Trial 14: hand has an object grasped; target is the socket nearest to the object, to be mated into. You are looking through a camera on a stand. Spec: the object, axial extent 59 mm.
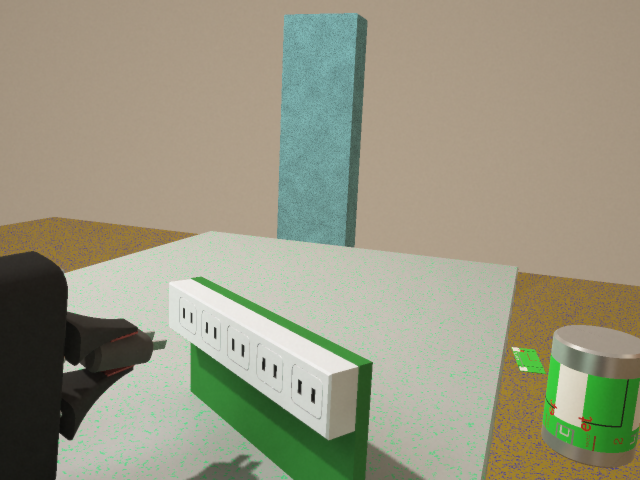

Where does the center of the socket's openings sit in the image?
(211, 330)

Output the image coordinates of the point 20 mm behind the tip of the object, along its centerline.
(135, 343)

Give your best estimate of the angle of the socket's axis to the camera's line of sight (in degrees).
64

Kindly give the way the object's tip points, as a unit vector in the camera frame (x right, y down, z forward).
[0.56, 0.02, 0.83]

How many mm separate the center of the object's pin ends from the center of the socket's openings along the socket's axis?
37.2 mm

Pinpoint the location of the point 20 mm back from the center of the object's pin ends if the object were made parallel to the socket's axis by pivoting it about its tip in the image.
(130, 345)

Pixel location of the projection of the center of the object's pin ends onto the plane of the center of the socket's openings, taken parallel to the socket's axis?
(210, 330)

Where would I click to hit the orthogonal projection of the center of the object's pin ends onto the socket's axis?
(160, 340)

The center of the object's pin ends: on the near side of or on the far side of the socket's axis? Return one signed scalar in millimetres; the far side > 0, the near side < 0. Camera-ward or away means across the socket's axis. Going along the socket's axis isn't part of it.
+1.3

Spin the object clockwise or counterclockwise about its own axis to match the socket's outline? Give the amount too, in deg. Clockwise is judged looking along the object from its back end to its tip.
11° counterclockwise

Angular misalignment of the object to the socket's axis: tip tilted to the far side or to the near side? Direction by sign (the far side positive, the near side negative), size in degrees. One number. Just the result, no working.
+20

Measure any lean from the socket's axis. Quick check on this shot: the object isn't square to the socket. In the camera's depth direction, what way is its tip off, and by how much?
Away from the camera, 20°

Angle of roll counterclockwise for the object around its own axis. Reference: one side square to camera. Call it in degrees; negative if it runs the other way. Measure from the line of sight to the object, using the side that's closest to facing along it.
-32
